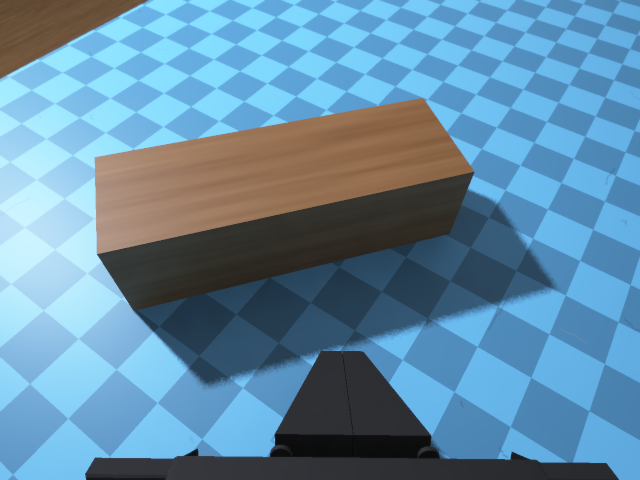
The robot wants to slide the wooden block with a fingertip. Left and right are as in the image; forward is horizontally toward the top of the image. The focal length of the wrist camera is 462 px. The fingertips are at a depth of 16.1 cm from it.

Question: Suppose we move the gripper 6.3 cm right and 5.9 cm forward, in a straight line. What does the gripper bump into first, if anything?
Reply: Nothing
